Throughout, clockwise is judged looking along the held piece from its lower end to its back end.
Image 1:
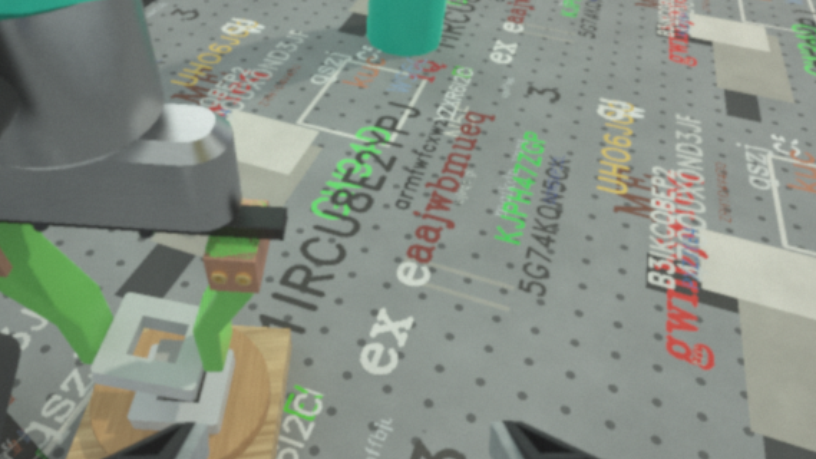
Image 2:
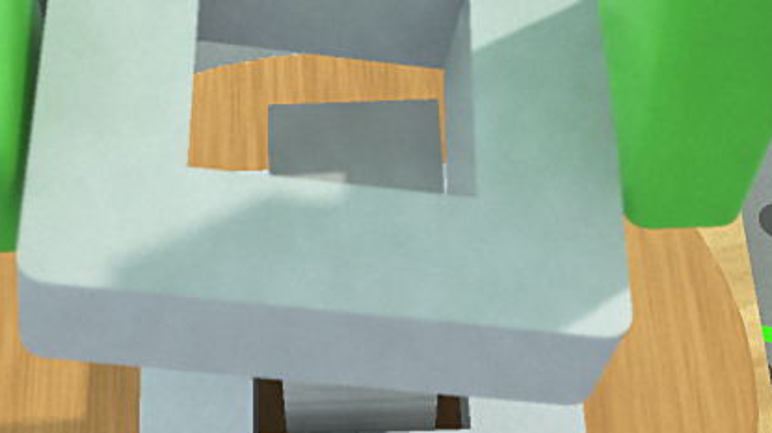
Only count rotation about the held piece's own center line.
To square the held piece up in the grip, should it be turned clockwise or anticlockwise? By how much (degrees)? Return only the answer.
3 degrees clockwise
